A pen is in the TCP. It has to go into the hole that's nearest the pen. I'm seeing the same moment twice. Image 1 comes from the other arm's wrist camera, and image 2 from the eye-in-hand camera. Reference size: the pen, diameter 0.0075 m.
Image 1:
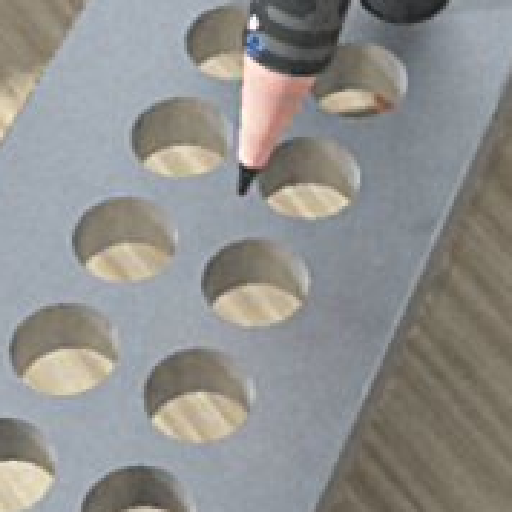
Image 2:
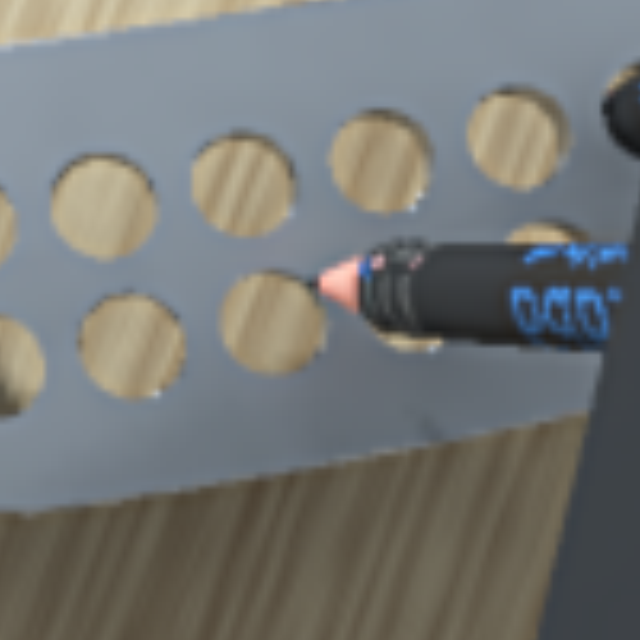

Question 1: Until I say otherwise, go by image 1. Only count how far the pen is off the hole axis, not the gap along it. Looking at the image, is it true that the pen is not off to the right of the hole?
Yes
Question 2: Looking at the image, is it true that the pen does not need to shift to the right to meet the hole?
No
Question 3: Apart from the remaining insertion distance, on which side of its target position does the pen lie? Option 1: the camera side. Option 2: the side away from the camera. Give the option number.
2
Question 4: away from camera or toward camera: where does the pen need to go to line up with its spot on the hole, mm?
toward camera, 4.1 mm
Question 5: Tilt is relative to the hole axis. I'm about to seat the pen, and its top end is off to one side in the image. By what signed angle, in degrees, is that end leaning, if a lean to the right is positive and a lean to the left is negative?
15°
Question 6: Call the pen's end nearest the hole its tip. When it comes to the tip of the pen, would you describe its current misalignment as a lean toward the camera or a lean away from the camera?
Toward
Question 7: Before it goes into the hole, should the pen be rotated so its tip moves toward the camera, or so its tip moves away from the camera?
It should be rotated so its tip moves away from the camera.
